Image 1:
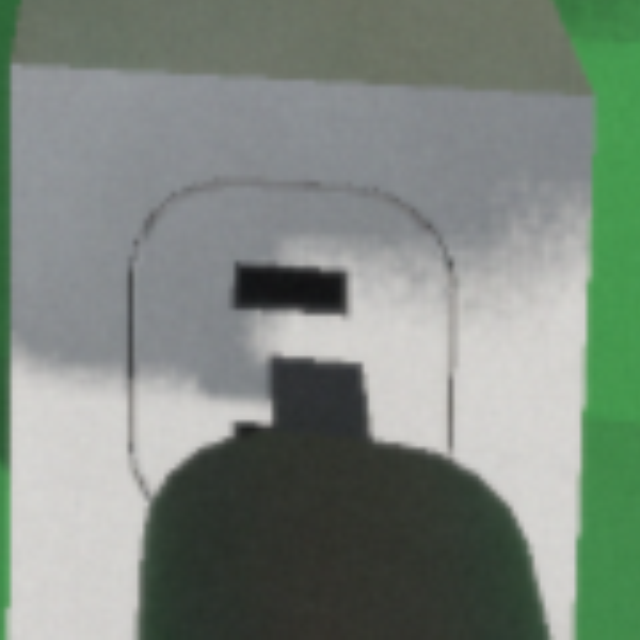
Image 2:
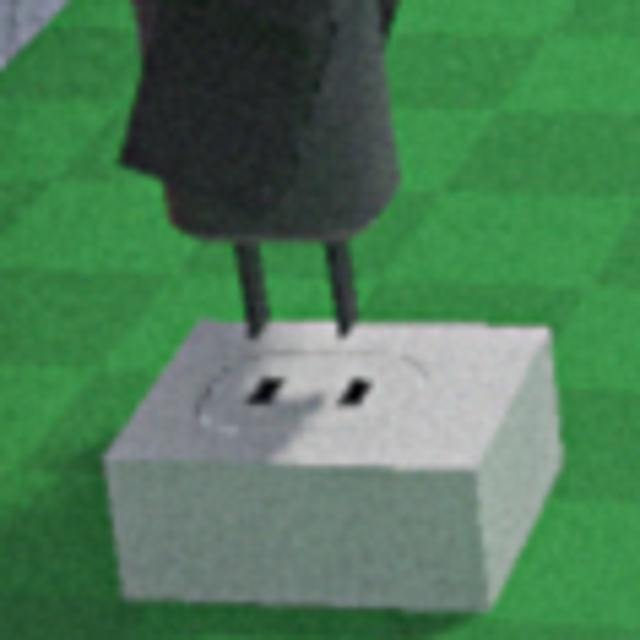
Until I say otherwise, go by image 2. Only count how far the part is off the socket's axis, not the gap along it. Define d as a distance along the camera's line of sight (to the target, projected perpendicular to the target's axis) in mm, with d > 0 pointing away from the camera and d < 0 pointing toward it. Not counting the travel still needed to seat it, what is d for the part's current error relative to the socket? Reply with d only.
1
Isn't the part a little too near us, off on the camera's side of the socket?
No
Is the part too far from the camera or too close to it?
Too far from the camera, by 1 mm.
